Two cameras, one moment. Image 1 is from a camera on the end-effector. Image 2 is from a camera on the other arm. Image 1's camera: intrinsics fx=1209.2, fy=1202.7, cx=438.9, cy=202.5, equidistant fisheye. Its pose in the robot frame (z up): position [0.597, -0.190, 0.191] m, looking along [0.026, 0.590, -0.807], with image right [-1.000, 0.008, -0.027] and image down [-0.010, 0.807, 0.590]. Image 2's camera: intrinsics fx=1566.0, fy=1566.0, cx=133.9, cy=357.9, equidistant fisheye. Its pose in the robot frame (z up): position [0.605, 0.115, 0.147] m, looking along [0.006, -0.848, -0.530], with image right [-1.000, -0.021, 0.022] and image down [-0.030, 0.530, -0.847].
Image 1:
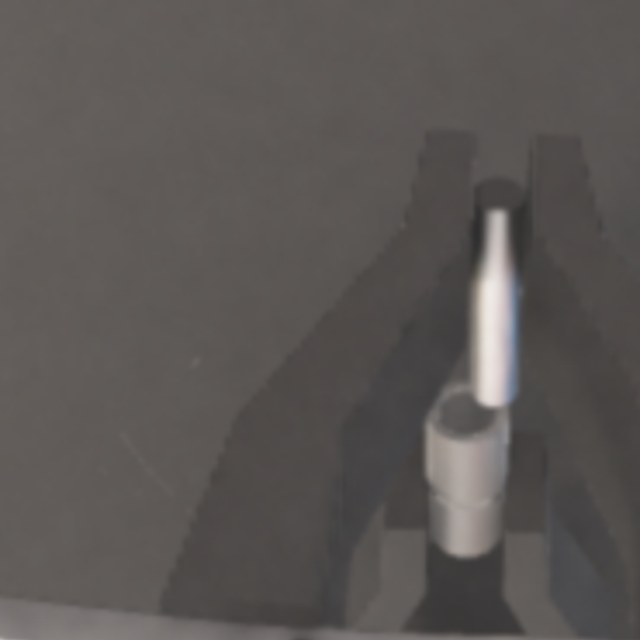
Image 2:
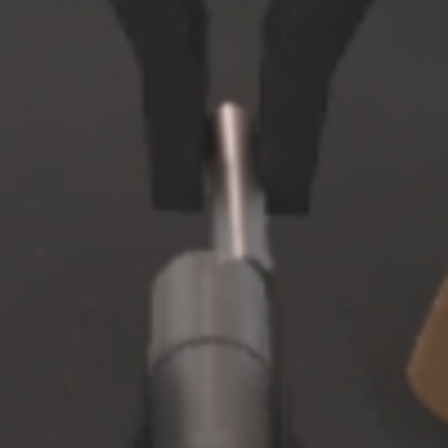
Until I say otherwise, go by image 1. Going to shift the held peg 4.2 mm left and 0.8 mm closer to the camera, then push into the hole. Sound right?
Yes. It's already straight, so go ahead.

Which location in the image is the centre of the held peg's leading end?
[494, 388]

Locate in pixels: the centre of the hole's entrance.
[467, 410]

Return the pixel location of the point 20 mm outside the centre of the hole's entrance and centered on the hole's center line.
[468, 326]

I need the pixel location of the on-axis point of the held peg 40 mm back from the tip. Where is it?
[498, 197]

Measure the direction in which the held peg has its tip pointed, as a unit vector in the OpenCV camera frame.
[0.02, 0.76, 0.65]

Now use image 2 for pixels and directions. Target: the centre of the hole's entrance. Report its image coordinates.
[208, 297]

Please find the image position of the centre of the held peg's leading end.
[241, 282]

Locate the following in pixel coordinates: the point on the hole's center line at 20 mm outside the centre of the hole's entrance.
[206, 212]

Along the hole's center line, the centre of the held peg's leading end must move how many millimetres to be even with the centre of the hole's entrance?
4.8 mm

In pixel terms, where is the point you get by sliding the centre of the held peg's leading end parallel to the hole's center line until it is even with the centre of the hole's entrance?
[243, 304]

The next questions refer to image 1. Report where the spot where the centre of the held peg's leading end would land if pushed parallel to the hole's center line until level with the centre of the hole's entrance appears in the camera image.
[493, 407]

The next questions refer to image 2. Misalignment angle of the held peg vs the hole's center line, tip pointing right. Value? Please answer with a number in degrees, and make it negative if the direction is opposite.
0

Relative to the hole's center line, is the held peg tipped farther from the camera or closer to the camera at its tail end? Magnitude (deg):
0°
